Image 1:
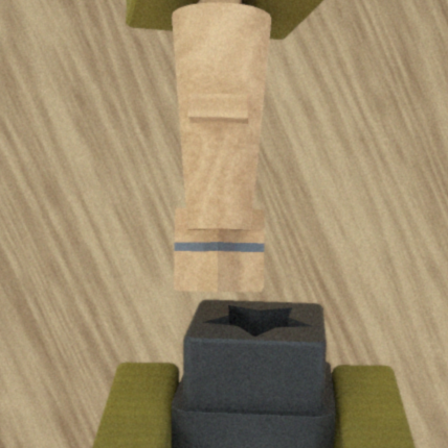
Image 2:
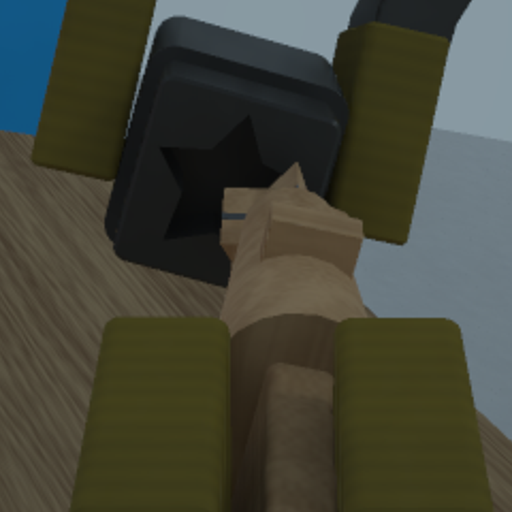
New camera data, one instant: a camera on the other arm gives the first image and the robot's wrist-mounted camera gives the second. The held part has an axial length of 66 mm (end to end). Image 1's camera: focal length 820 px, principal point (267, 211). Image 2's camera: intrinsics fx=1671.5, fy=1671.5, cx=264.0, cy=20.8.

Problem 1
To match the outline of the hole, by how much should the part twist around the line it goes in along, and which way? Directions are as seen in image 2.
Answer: Clockwise, 3°.

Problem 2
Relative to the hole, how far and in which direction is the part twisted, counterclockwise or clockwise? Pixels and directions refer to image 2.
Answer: It's twisted 3° counterclockwise.

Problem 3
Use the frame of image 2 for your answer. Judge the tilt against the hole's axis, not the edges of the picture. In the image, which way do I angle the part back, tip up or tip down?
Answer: Tip down

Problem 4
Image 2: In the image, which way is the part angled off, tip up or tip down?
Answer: Tip up

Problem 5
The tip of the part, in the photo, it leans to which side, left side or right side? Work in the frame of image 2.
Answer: right

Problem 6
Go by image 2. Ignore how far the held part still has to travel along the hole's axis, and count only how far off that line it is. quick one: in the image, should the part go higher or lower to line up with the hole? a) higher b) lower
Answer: a

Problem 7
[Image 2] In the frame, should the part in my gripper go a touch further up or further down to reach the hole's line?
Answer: up

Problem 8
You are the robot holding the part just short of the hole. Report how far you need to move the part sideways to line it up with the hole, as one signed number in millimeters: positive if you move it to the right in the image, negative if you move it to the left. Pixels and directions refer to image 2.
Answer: -5.4 mm

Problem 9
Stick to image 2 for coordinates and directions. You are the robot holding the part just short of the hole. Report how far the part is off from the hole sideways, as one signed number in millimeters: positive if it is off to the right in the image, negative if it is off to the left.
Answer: +5.4 mm
